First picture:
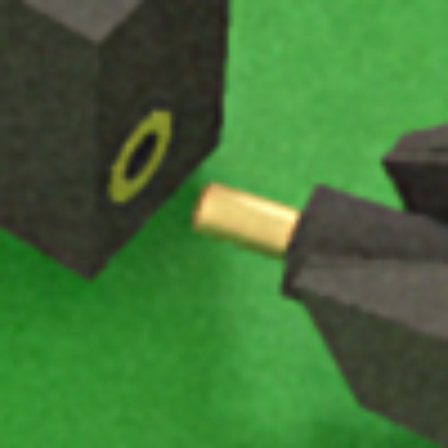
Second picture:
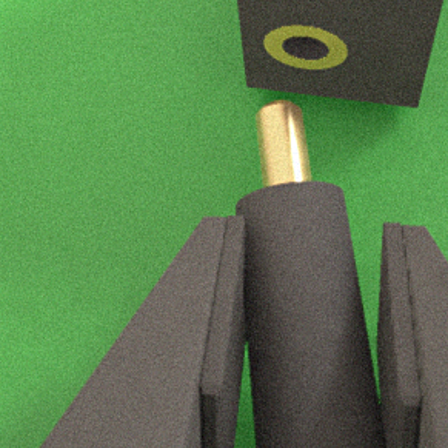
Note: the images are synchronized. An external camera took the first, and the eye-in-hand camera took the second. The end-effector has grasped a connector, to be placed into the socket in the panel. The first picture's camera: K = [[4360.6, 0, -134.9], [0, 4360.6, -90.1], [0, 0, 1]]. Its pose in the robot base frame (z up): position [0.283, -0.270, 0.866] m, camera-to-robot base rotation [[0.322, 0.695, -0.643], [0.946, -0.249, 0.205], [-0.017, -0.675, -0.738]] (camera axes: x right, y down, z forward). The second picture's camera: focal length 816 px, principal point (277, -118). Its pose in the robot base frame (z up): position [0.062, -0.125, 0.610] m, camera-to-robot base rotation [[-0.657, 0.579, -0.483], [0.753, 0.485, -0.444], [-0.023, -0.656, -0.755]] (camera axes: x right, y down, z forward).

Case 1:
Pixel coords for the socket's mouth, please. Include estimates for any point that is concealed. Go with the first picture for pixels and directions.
(140, 156)
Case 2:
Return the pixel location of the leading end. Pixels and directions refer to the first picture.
(198, 205)
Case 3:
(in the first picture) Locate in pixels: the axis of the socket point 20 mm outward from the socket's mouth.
(301, 250)
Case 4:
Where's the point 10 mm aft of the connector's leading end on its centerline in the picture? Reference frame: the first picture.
(291, 236)
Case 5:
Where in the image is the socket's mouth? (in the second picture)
(305, 48)
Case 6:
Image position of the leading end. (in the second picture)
(277, 107)
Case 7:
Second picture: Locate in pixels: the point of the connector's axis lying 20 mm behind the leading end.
(301, 289)
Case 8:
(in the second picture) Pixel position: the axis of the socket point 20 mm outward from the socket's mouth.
(283, 207)
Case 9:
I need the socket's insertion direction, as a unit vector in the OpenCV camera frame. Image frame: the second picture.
[0.14, -0.75, 0.65]
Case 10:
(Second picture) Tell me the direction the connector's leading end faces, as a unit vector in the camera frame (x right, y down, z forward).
[-0.12, -0.76, 0.63]
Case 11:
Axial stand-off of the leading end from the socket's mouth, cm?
0.9 cm
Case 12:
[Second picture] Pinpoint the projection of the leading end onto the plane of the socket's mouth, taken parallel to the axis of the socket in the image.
(287, 42)
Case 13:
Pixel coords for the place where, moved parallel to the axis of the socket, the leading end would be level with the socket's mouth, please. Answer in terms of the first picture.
(127, 164)
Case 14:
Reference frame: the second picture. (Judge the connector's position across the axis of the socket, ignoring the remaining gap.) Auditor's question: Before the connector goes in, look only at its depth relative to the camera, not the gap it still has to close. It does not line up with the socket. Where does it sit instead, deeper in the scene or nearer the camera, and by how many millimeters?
Nearer the camera, 1 mm
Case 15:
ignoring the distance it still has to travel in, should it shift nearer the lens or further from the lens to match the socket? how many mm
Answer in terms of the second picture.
further from the lens, 1 mm
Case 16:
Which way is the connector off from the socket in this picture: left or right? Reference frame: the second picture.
left
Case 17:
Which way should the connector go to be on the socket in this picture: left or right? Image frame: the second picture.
right
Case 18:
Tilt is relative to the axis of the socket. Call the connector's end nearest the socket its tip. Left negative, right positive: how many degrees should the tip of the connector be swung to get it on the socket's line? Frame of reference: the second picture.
15°
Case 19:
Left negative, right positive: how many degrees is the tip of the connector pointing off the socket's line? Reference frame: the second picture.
-15°
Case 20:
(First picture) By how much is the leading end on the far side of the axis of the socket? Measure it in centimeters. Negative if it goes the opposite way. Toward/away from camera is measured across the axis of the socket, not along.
-0.2
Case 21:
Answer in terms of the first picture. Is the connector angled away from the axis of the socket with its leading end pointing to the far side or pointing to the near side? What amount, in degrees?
near side, 10°
